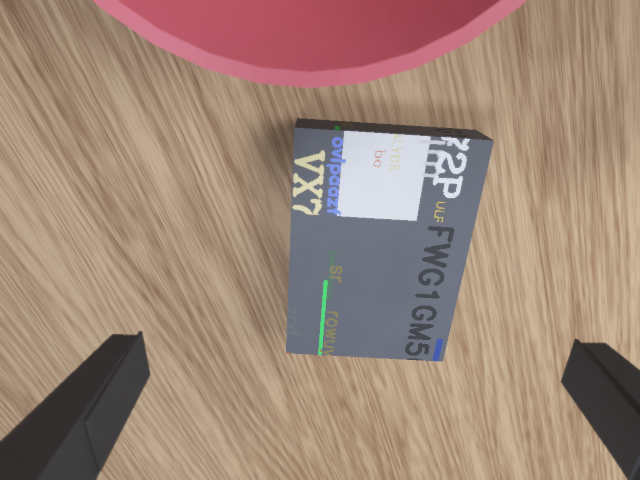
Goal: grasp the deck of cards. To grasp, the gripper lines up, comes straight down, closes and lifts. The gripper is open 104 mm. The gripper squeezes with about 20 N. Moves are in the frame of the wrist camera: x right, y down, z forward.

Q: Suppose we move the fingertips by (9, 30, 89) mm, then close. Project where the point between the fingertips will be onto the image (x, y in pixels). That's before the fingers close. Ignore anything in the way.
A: (360, 369)

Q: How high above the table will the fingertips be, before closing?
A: 7 mm

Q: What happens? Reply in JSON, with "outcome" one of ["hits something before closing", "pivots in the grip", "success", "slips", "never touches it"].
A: {"outcome": "never touches it"}

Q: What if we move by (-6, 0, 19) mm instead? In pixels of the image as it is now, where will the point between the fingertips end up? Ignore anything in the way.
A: (331, 339)

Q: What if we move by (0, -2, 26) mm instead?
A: (350, 328)

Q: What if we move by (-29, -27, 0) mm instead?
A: (239, 249)
